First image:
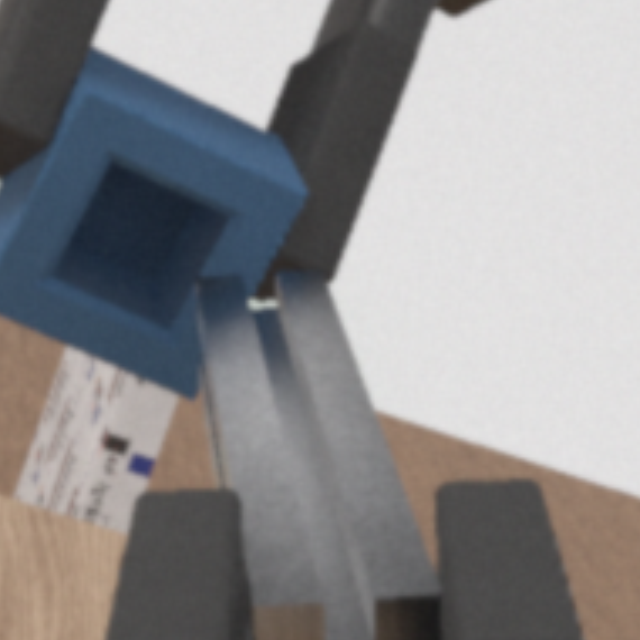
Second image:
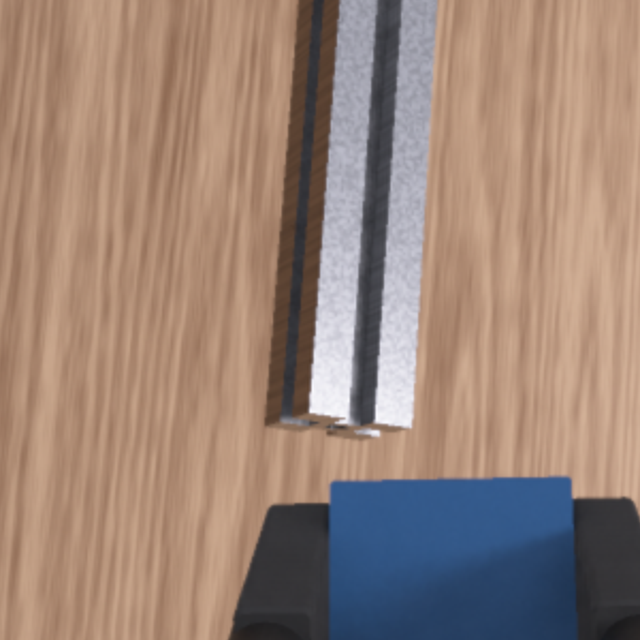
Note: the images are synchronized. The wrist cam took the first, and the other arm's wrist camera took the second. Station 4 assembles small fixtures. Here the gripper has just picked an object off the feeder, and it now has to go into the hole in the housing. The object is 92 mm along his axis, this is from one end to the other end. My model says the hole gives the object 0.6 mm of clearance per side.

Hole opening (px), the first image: (141, 250)
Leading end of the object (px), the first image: (261, 334)
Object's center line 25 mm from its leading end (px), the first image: (279, 404)
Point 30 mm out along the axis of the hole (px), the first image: (163, 339)
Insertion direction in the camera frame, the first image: [-0.15, -0.37, 0.92]
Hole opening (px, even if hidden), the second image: (451, 496)
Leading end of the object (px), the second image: (337, 427)
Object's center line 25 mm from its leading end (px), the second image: (349, 250)
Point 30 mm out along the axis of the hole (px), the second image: (447, 281)
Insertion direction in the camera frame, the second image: [0.02, 0.98, -0.21]
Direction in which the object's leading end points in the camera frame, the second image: [-0.05, 0.98, -0.19]
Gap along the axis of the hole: 9.8 mm
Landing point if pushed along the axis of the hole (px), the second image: (337, 499)
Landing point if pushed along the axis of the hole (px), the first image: (251, 305)

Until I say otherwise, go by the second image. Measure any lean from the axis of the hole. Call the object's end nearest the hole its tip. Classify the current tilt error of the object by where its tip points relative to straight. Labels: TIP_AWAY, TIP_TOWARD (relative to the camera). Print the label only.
TIP_AWAY

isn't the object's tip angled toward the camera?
no

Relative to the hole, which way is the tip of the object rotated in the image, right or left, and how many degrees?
Left, 4 degrees

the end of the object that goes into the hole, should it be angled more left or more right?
right

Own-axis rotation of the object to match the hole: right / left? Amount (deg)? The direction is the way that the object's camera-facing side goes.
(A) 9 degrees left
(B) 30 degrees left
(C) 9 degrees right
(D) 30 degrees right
B

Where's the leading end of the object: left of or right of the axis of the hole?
Left

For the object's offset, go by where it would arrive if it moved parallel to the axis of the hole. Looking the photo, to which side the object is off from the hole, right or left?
Left

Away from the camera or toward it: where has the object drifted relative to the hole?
Away from it

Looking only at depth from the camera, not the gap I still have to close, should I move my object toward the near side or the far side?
Toward the near side.

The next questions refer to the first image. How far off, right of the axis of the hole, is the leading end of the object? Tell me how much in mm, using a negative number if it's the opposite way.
10.7

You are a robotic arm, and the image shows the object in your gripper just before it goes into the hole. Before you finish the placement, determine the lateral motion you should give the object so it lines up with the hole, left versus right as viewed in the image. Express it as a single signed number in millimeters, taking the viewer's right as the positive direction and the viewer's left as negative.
-10.7 mm
